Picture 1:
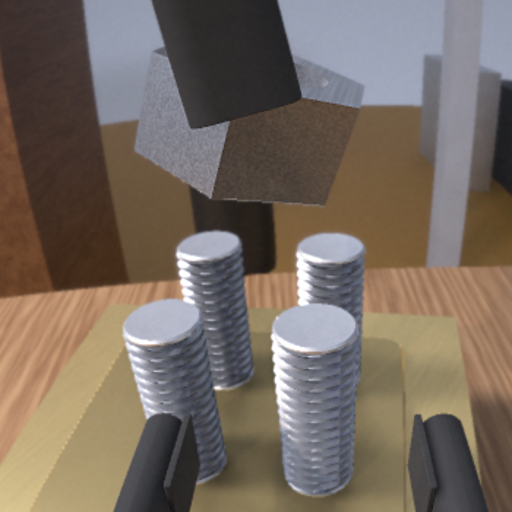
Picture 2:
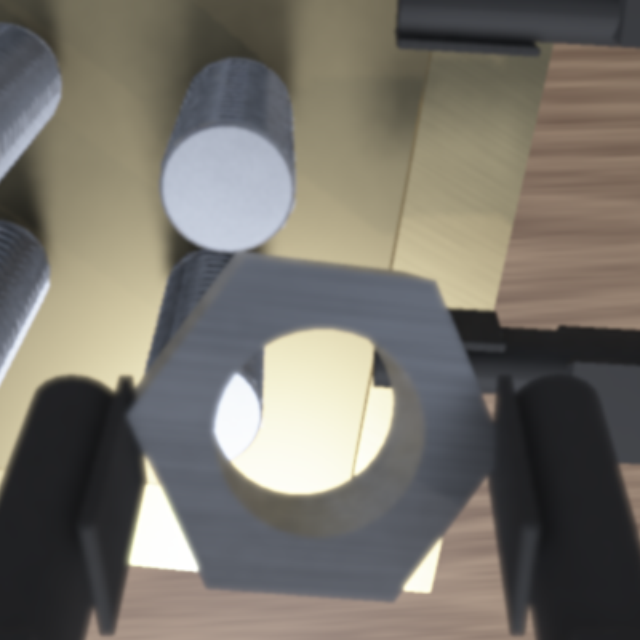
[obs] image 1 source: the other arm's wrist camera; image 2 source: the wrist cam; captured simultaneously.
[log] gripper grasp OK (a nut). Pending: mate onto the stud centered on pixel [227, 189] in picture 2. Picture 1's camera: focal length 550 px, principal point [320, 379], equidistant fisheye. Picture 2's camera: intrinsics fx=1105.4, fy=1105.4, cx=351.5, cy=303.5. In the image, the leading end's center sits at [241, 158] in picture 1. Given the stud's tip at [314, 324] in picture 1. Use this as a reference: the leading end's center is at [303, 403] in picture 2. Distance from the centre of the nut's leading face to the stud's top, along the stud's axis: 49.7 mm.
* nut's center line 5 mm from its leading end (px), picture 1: [246, 136]
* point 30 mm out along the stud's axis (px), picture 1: [312, 220]
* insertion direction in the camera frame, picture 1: [0.01, 0.78, 0.63]
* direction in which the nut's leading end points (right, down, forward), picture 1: [-0.30, 0.69, 0.66]
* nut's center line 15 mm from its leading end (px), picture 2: [316, 425]
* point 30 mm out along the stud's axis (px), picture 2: [218, 250]
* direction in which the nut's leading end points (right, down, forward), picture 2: [-0.15, -0.08, 0.99]
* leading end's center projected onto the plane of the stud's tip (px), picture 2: [297, 270]
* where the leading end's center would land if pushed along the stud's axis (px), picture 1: [258, 352]

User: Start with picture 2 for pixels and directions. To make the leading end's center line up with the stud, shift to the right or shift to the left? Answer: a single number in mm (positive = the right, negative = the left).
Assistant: -13

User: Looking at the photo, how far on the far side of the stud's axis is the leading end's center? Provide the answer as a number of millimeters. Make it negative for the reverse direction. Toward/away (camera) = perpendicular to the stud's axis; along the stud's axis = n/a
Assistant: 14

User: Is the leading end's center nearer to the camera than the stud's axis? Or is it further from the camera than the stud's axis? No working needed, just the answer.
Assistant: further

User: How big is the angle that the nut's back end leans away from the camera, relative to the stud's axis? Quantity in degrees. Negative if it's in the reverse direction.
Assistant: -18.2

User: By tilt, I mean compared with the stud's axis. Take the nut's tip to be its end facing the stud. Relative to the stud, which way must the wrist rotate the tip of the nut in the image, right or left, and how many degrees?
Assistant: Right, 3.9 degrees

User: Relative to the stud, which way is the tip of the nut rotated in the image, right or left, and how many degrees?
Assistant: Left, 3.9 degrees

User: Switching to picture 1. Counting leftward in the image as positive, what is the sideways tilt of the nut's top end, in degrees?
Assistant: -17.6°

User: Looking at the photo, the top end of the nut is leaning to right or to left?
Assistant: right

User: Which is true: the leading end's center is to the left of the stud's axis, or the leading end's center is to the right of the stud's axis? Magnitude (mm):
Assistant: 15 mm left

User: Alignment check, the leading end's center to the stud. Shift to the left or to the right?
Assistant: right

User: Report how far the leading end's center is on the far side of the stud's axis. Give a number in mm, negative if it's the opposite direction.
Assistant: -11
